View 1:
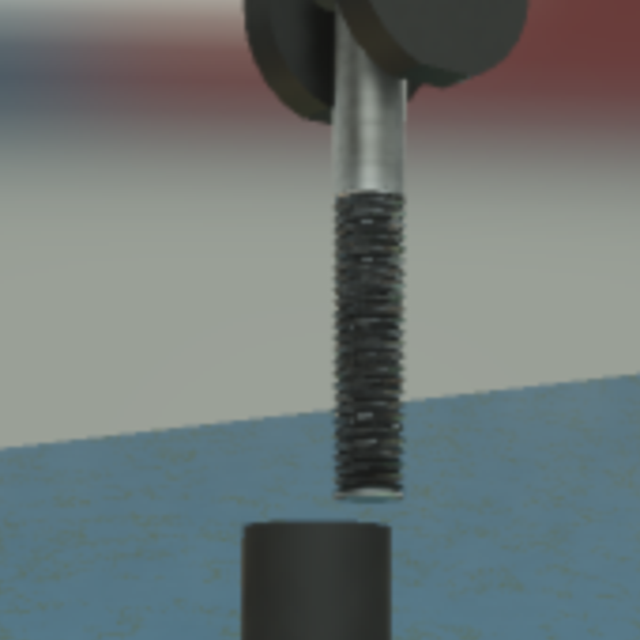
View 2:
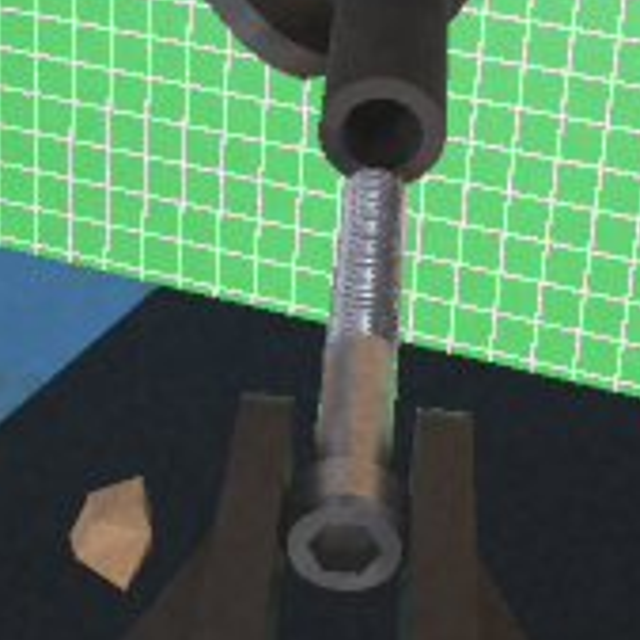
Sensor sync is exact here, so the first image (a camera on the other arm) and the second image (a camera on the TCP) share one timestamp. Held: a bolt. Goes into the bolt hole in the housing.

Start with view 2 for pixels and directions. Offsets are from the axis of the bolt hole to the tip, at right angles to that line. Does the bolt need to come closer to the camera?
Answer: Yes.
